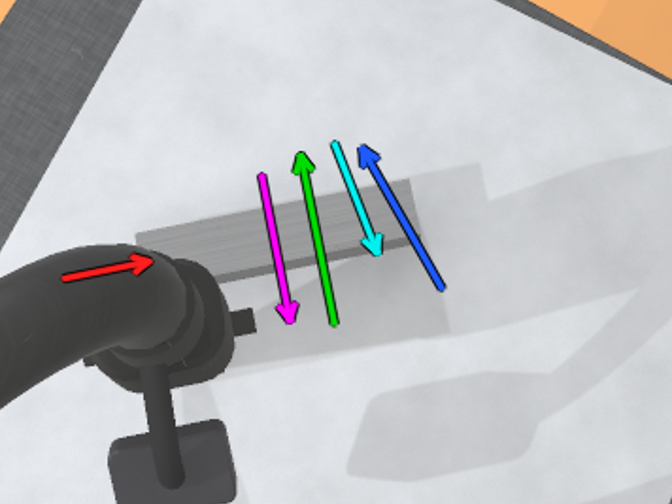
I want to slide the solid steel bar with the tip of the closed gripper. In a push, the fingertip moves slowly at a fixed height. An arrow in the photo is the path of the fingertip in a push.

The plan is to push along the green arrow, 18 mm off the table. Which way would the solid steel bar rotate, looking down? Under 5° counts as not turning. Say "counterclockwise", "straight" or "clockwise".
counterclockwise

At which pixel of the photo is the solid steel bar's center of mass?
(279, 238)

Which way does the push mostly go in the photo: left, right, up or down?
up
